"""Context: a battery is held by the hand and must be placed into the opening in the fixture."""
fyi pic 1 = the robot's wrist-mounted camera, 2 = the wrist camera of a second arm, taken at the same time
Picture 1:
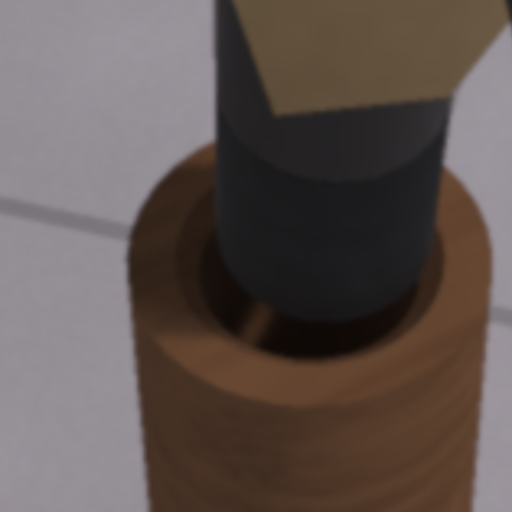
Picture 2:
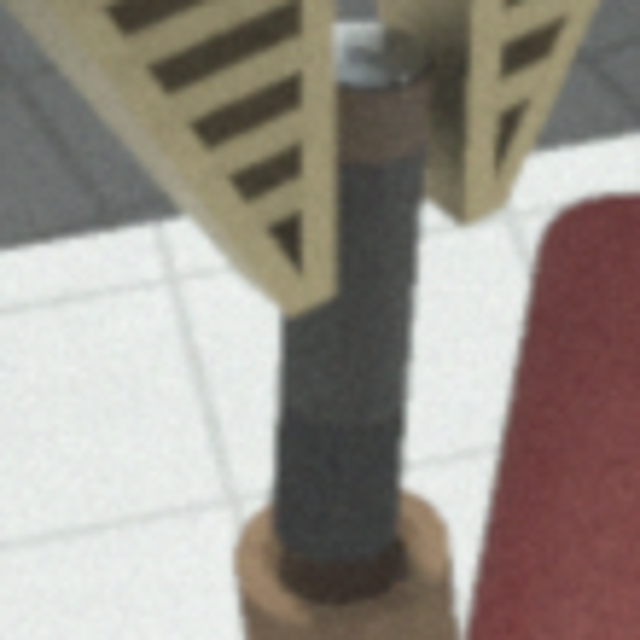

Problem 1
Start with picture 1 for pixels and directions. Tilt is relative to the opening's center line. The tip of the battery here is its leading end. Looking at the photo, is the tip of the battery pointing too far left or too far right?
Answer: It's pointing too far left.

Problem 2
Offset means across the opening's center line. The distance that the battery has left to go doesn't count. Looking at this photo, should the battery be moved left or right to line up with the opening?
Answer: It should be moved left.

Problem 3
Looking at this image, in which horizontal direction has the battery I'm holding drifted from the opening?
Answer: To the right.

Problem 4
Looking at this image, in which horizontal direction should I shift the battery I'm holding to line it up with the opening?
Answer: To the left.

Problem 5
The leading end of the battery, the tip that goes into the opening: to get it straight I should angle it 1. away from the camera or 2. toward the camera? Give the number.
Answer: 2

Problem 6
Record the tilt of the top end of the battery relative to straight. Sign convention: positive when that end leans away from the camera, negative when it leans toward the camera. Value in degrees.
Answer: -9.8°
